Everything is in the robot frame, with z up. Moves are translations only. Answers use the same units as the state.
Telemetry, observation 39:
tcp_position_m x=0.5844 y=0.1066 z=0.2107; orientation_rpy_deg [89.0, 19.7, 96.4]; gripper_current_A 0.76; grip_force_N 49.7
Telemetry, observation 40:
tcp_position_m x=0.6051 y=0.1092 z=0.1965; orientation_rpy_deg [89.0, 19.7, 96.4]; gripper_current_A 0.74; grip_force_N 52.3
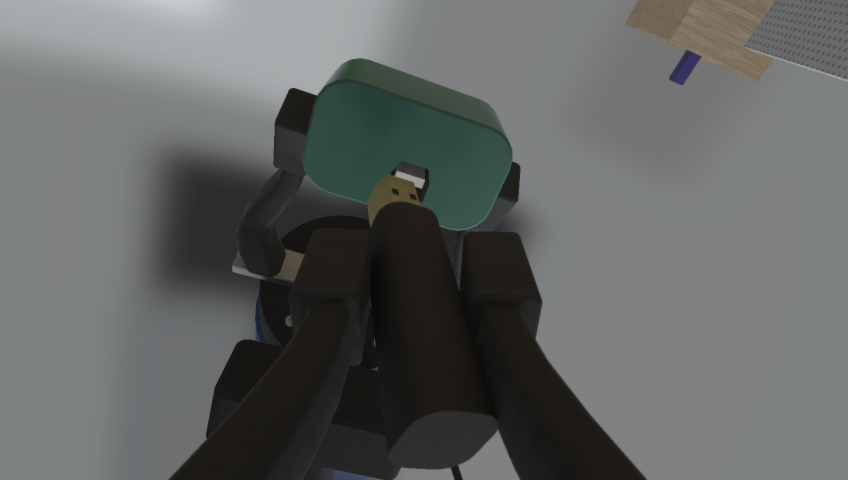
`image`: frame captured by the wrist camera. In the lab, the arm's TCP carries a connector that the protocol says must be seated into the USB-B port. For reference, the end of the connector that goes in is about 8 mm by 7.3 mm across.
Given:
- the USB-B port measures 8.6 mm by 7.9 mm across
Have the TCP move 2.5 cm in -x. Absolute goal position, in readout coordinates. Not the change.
x=0.5801 y=0.1092 z=0.1965
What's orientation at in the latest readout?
[89.0, 19.7, 96.4]
